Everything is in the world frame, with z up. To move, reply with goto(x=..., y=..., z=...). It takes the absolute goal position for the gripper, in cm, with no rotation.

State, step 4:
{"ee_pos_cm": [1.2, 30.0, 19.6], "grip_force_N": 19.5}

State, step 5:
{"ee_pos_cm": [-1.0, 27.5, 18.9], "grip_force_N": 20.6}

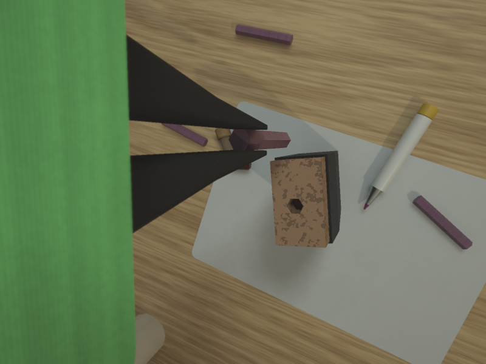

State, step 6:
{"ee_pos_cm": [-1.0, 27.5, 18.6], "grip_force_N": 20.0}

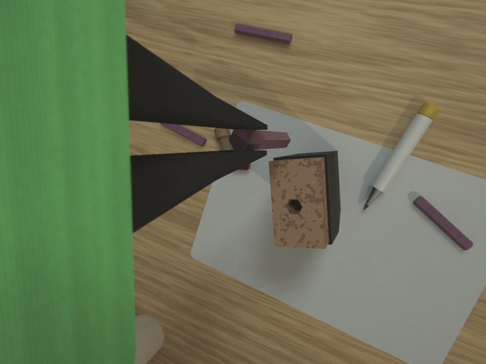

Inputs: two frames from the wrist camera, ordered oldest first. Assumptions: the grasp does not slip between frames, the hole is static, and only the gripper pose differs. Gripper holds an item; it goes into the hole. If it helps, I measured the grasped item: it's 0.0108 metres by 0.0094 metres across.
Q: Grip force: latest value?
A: 20.0 N

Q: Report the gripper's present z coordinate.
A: 18.6
